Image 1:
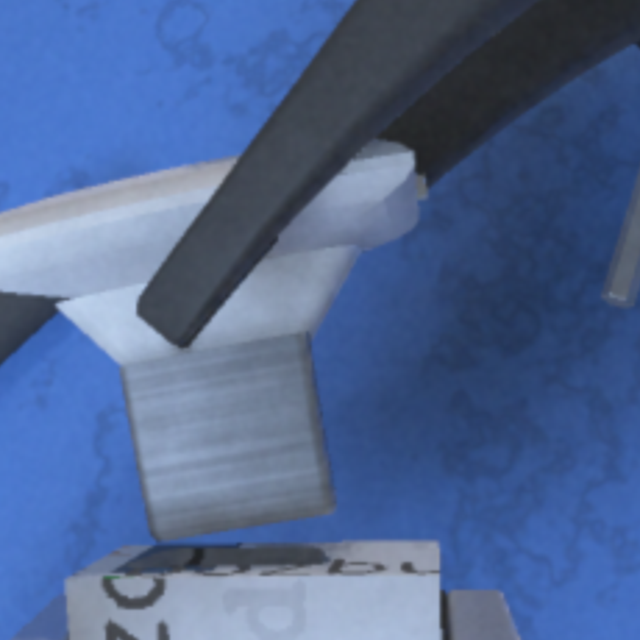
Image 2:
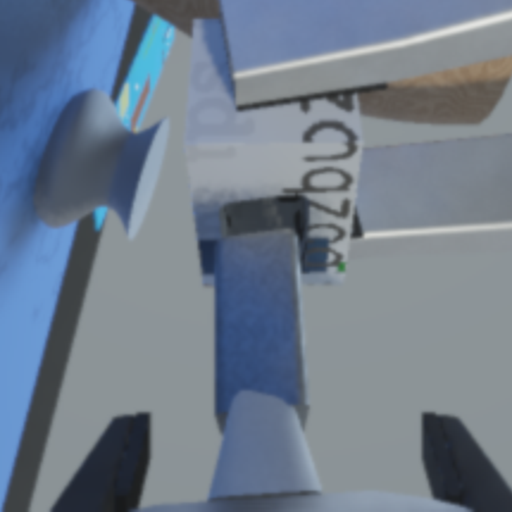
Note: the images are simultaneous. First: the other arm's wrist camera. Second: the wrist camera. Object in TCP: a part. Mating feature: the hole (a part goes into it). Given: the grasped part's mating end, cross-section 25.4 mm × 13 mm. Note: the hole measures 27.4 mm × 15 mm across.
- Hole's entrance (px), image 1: (233, 556)
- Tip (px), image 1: (249, 520)
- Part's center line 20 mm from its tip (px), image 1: (223, 374)
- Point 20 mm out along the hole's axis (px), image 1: (229, 407)
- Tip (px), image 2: (256, 256)
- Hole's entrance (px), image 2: (264, 236)
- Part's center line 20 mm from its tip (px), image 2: (261, 394)
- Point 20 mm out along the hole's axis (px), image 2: (266, 360)
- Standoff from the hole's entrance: 4.6 mm
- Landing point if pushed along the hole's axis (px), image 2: (256, 230)
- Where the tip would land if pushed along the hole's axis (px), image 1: (250, 554)
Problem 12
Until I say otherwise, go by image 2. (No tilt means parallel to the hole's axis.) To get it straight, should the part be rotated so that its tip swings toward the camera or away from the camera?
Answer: Away from the camera
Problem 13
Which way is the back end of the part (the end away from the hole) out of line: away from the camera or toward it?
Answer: Away from the camera
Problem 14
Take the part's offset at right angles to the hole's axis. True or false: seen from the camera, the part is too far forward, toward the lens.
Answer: True
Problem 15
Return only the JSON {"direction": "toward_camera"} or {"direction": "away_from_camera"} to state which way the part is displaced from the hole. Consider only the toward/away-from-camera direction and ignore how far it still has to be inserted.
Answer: {"direction": "toward_camera"}
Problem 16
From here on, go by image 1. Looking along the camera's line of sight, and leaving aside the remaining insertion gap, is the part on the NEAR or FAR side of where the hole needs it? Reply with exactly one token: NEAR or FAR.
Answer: FAR
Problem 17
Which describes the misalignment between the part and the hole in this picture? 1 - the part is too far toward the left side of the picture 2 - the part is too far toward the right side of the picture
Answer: 2
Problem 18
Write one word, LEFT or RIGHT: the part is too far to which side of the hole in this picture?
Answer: RIGHT
